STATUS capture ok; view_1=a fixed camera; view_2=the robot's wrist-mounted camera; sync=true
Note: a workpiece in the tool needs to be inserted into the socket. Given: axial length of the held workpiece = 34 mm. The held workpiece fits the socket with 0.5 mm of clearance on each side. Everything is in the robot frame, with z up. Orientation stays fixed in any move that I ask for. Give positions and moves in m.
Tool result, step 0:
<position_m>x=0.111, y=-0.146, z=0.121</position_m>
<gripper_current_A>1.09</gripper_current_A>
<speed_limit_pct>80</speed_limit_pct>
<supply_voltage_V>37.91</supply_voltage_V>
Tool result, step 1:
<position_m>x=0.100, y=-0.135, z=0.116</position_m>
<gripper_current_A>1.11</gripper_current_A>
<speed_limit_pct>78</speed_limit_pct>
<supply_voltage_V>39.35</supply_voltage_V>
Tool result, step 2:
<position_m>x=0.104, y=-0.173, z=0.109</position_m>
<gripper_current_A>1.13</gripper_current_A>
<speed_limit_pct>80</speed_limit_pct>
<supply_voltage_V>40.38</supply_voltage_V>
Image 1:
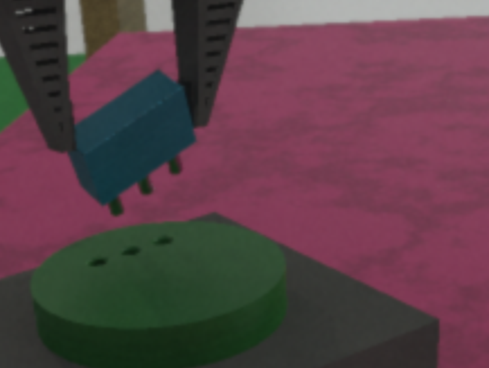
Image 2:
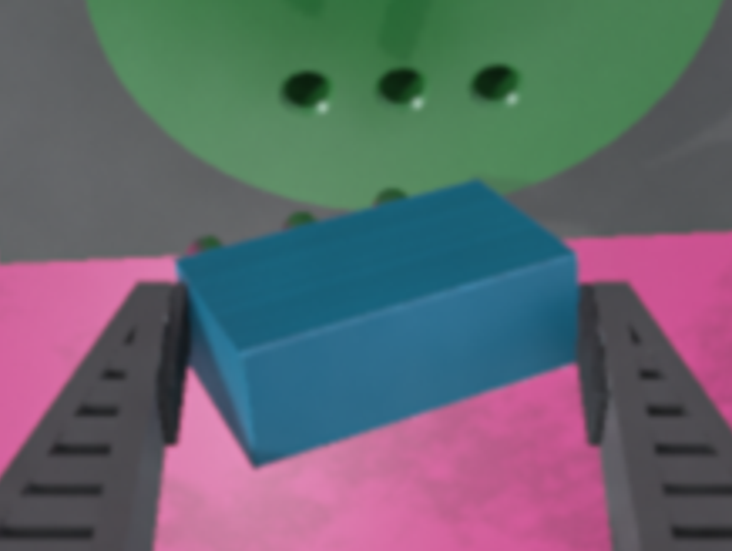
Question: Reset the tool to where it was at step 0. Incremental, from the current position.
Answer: x=0.007, y=0.027, z=0.012

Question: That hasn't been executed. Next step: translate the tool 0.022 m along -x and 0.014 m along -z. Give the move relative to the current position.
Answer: x=-0.022, y=0.000, z=-0.014
